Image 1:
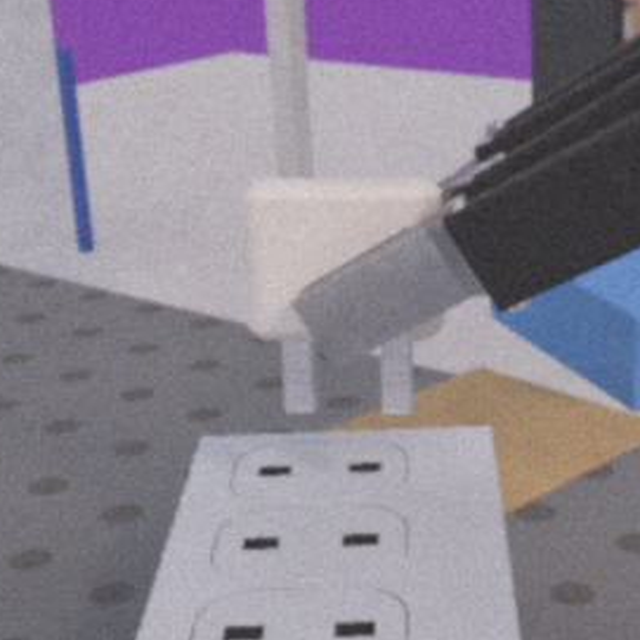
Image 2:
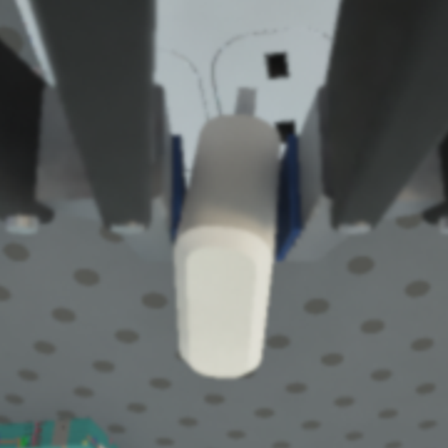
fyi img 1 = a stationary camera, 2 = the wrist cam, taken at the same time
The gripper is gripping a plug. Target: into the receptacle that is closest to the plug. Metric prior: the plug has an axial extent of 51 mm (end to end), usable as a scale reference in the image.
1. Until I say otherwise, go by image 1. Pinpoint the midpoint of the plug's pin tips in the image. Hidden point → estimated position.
(350, 413)

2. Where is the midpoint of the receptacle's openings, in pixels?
(310, 541)

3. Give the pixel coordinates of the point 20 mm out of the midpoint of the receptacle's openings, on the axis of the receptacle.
(305, 458)

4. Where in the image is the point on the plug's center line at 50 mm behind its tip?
(340, 187)

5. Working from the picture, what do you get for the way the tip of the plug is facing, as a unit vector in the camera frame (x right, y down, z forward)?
[0.03, 0.97, 0.25]

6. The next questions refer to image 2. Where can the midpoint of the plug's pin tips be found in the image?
(245, 137)

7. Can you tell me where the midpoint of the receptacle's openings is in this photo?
(281, 100)

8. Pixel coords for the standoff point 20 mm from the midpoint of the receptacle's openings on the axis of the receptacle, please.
(286, 147)

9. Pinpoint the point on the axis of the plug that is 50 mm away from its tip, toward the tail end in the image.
(220, 315)

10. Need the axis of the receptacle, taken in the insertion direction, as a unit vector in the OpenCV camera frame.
[0.03, -0.74, 0.68]

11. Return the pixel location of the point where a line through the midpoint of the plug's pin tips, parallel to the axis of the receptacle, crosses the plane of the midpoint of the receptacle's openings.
(244, 73)

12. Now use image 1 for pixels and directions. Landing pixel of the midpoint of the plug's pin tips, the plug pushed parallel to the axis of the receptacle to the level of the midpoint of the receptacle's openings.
(356, 521)

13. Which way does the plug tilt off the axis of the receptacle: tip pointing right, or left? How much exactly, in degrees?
left, 1°

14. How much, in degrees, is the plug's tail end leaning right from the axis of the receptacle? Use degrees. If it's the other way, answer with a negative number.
1

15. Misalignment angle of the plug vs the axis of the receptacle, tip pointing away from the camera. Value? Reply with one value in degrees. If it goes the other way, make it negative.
-5

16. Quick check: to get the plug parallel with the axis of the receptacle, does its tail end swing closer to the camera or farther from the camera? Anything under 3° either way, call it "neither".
closer

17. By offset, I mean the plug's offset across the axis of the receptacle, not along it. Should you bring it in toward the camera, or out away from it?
In toward the camera

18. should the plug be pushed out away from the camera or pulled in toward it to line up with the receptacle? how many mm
pulled in toward the camera, 8 mm

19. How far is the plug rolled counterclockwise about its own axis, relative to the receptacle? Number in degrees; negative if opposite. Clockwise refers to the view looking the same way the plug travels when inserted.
-10

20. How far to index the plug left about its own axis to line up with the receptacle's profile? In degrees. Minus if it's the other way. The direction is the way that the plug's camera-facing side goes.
-10

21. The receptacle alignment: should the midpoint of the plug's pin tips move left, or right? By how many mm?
left, 10 mm

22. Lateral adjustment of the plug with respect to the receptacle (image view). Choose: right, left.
Left

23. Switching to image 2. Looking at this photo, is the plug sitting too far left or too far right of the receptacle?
It's sitting too far left.

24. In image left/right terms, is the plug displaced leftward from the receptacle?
Yes

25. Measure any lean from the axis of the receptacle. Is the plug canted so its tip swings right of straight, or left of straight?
Right

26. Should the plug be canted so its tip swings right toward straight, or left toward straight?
Left
